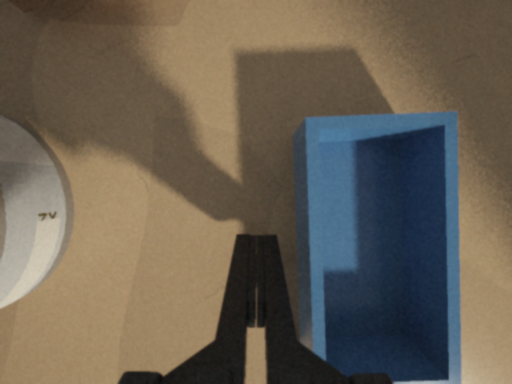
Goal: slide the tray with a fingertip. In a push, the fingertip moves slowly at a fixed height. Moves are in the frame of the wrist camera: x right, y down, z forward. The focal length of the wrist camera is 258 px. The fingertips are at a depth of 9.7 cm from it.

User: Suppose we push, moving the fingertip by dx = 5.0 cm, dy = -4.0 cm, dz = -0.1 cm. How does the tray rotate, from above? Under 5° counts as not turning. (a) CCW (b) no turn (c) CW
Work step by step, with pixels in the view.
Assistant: The push goes from (256, 246) to (391, 139).
In the view, it goes mostly right.
The center of mass is at (362, 244).
The push's line passes above the center of mass.
Pushing right, above the center of mass, turns it clockwise.
Answer: c
